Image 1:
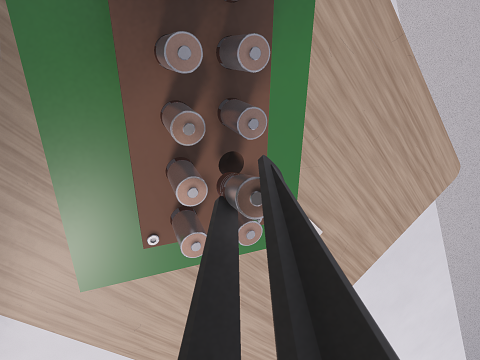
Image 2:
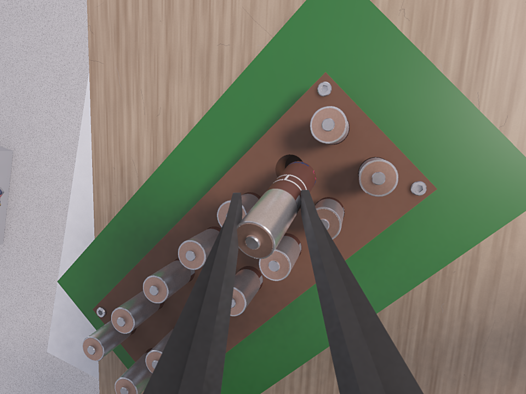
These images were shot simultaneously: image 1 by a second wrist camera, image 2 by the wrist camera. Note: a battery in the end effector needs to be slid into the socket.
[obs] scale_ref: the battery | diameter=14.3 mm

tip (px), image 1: [230, 186]
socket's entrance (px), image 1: [231, 164]
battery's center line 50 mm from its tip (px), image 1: [256, 198]
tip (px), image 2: [300, 176]
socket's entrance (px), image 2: [290, 169]
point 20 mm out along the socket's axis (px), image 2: [281, 172]
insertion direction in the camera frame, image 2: [0.27, -0.14, 0.95]
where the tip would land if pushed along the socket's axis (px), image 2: [306, 173]
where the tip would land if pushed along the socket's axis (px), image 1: [219, 173]

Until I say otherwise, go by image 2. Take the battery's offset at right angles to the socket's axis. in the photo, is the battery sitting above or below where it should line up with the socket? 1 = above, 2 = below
2

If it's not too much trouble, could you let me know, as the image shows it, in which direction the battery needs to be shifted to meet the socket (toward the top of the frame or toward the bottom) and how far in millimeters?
Toward the top of the frame, 2 mm

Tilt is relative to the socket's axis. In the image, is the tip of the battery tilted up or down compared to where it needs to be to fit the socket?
up

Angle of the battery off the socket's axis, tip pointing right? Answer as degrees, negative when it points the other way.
+7.8

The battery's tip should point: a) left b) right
a

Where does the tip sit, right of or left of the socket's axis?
right

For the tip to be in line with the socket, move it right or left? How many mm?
left, 8 mm
